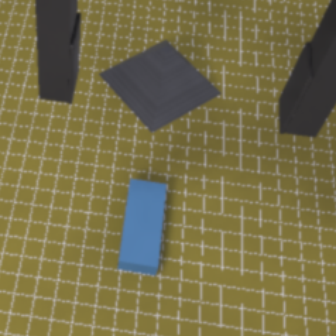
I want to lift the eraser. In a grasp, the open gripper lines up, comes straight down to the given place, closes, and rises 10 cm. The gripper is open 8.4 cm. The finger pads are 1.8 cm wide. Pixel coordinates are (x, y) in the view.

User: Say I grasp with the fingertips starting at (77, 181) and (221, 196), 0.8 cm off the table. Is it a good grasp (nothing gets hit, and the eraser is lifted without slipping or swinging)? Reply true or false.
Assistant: true
